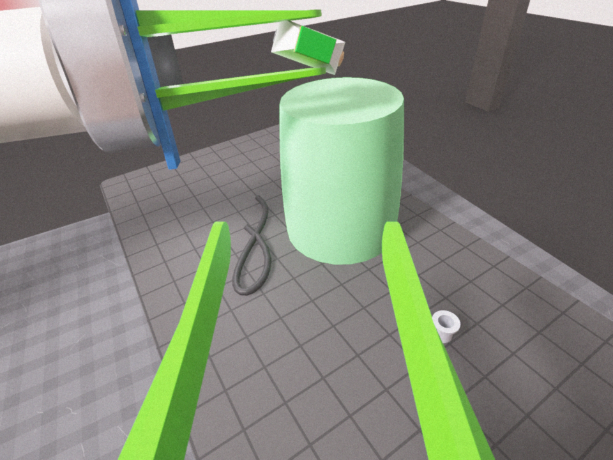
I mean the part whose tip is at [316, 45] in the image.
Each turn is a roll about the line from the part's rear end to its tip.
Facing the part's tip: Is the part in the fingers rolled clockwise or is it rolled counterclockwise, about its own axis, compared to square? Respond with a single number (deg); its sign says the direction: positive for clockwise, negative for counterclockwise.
24
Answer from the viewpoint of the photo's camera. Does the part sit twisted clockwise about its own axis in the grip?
yes
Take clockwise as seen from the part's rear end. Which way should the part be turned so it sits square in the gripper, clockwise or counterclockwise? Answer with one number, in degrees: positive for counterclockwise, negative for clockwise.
-24
